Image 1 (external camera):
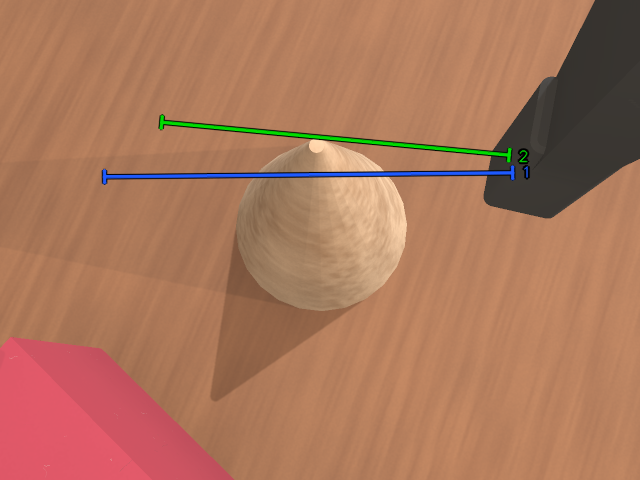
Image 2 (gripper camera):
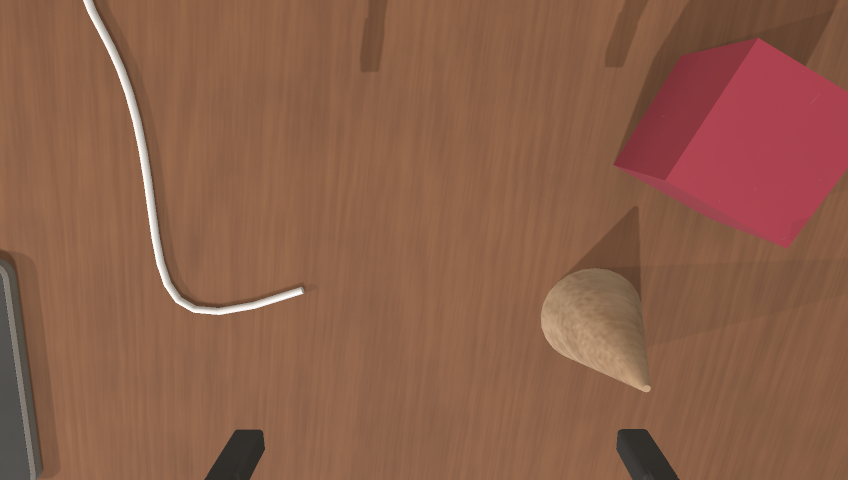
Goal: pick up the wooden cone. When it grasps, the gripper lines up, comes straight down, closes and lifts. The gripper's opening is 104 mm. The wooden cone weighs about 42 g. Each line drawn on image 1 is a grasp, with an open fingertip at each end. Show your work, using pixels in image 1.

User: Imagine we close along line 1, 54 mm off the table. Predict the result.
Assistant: Open fingertips: (104, 176) and (512, 172)
Way in: clear.
The fingers overlap it by 23 mm from their tips.
Width at the pads: 18 mm
Once gripped, the pads press on it about 20° from head-on.
Weight: about 42 g
Center of mass: (320, 210), 1 mm horizontally from the middle of where it's gripped
The pads can hold that.
Answer: It's held firmly, and lifts cleanly.
